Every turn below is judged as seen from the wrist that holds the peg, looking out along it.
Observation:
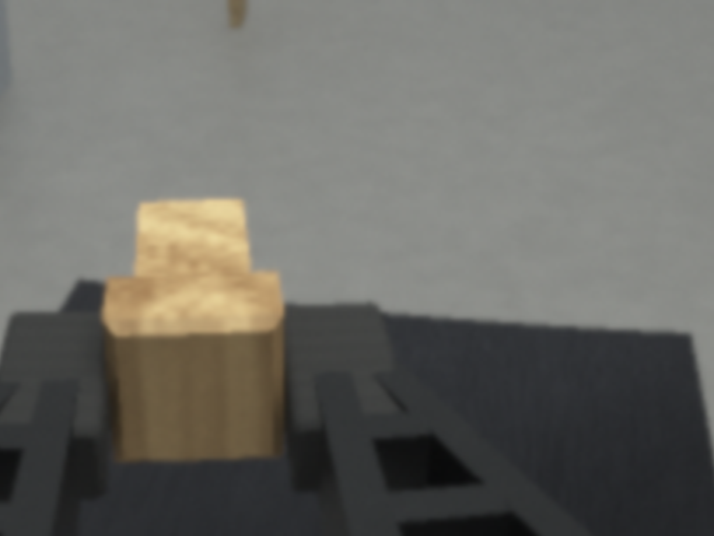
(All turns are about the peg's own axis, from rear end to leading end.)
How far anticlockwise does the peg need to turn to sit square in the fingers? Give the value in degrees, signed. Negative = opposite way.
-1
